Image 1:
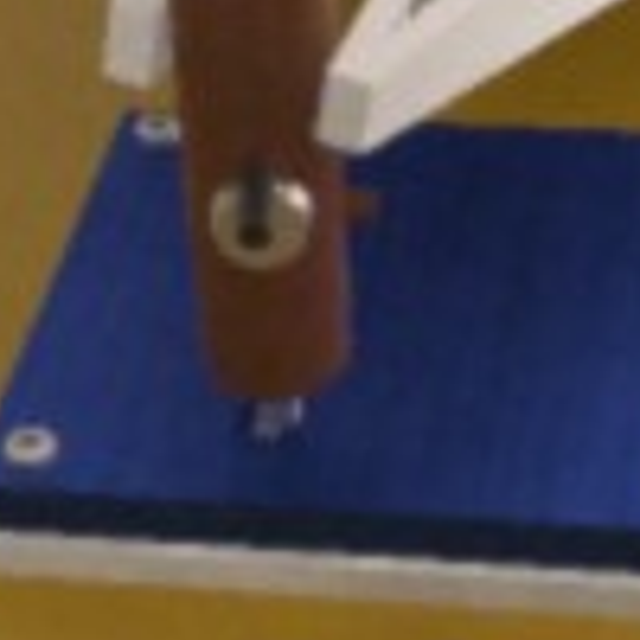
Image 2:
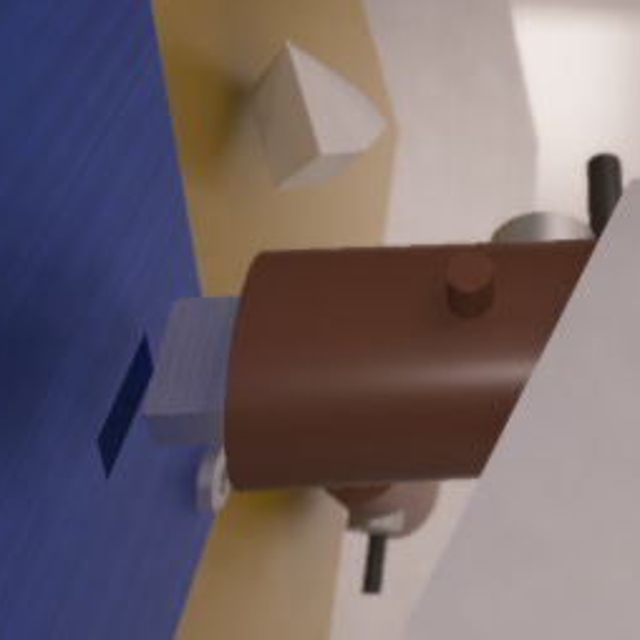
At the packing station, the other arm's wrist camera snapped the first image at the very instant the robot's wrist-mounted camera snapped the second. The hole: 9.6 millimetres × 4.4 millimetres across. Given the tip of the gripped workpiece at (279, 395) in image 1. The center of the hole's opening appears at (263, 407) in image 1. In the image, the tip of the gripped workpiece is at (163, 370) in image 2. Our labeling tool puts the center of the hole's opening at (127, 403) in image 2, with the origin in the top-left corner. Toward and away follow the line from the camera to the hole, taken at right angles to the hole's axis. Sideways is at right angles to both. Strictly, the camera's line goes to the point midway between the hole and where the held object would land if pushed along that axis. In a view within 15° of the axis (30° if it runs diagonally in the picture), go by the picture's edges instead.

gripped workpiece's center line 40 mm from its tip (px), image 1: (254, 48)
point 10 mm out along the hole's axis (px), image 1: (256, 325)
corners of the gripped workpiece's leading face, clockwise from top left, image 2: (173, 302), (182, 332), (153, 443), (142, 413)
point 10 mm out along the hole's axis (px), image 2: (266, 404)
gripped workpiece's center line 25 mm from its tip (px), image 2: (507, 354)
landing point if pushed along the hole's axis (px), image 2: (128, 370)
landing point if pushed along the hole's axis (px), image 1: (280, 415)
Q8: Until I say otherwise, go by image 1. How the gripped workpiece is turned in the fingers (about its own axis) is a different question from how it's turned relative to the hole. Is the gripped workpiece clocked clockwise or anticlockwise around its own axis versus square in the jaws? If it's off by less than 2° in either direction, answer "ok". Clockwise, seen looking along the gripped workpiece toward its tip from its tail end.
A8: anticlockwise
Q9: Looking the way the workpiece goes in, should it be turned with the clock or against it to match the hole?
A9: With it
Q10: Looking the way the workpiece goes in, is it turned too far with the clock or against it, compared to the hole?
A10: Against it
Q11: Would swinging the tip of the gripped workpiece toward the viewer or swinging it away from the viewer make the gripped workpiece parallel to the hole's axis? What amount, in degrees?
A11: toward, 3.6°
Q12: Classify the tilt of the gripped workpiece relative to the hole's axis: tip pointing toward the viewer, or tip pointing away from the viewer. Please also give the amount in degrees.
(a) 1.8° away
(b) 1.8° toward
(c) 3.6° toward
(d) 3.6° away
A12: d
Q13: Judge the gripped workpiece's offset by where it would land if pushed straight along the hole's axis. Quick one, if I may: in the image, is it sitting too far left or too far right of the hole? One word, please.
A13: right
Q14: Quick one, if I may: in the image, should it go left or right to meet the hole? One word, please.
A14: left
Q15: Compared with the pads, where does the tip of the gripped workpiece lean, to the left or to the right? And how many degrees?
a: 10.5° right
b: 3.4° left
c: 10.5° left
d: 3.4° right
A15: a
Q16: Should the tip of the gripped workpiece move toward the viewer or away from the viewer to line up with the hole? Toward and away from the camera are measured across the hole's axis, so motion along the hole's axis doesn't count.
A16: away
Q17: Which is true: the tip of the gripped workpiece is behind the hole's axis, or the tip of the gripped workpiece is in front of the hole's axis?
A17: in front
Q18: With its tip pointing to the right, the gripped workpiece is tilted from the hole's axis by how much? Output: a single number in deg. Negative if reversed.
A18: -0.1
